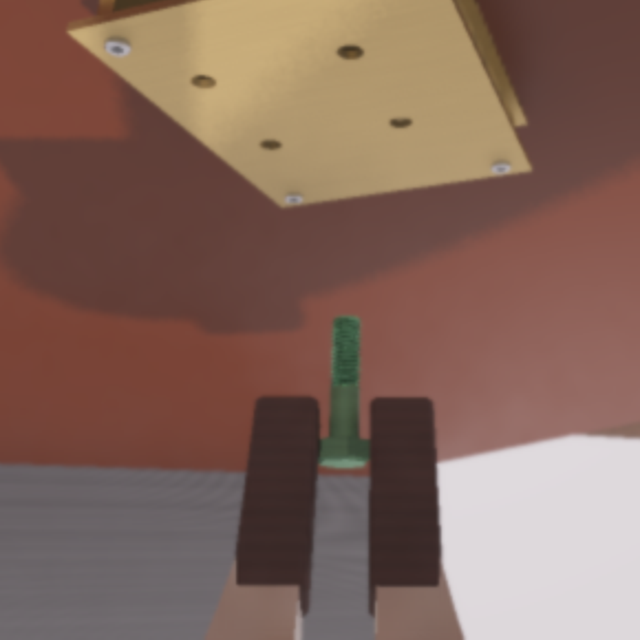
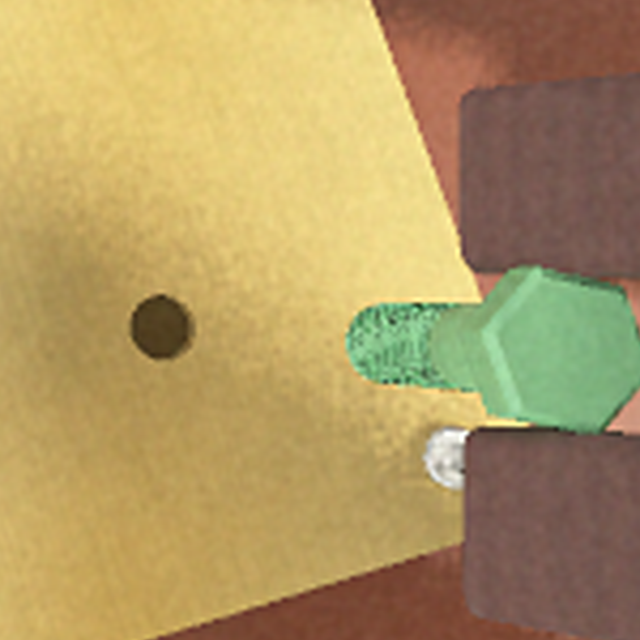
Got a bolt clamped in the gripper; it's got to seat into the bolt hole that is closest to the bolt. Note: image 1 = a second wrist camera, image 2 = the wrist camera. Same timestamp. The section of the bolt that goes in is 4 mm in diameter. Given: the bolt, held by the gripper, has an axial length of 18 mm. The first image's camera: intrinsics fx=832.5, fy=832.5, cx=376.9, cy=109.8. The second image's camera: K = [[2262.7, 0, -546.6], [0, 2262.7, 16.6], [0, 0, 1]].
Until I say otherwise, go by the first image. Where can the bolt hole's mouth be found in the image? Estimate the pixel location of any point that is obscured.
(350,52)
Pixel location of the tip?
(346,319)
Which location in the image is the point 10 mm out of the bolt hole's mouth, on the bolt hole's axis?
(349,106)
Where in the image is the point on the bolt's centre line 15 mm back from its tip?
(344,435)
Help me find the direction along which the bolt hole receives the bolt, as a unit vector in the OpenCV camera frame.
[-0.01, -0.88, 0.48]
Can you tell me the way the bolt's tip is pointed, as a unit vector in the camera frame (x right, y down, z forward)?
[0.00, -0.84, 0.54]
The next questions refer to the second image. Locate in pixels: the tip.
(384,343)
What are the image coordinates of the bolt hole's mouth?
(162,327)
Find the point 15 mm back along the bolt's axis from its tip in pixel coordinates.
(532,349)
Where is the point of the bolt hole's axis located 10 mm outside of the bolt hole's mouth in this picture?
(202,331)
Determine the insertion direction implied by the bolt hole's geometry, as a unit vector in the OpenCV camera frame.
[0.06, 0.12, 0.99]
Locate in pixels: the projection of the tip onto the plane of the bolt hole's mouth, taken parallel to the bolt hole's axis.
(162,326)
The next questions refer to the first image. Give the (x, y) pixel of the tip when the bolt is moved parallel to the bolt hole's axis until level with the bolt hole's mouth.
(349,52)
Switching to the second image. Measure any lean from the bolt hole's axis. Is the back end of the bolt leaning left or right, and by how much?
Right, 4°
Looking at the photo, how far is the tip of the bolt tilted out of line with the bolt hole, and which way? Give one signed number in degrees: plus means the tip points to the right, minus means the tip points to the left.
-4°
